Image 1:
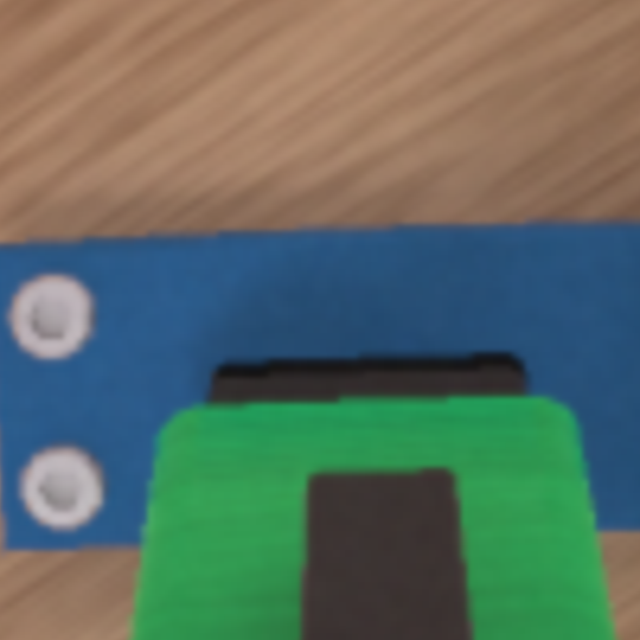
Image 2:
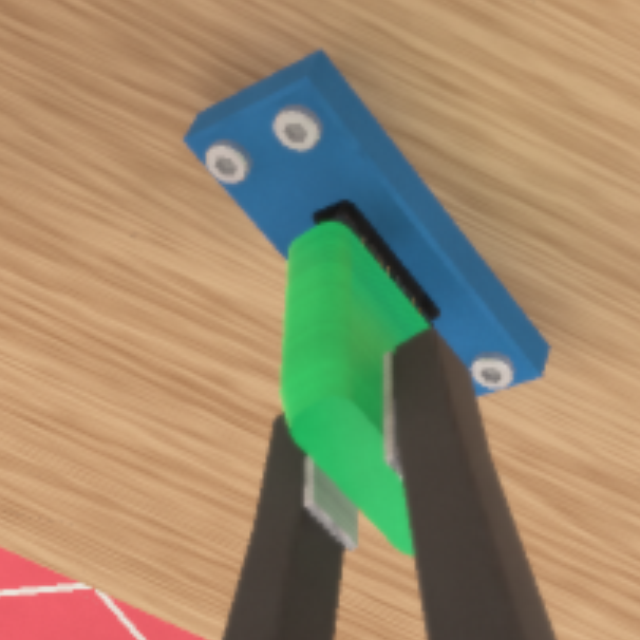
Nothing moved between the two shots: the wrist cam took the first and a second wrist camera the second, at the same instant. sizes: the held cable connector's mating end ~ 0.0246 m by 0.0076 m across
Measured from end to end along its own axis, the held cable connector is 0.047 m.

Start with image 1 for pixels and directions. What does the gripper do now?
Tilt the held cable connector's rear end 20.4 deg toward the top of the picture, pivoting on its tip. Then slide it straight in.
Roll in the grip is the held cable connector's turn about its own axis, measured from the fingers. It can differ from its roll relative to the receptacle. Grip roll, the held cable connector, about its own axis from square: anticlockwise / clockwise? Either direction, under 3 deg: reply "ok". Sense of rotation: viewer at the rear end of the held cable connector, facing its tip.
ok
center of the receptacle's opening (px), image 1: (369, 407)
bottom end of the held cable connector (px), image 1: (367, 414)
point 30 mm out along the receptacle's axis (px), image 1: (370, 475)
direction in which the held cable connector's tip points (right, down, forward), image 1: [-0.02, -0.62, 0.78]
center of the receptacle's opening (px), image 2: (377, 266)
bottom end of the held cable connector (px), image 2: (370, 283)
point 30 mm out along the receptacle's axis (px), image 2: (319, 406)
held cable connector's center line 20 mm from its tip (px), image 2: (373, 357)
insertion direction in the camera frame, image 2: [0.27, -0.72, 0.63]
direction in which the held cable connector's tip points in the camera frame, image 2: [-0.01, -0.60, 0.80]
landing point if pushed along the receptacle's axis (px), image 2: (377, 266)
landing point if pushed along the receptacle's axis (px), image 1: (367, 407)
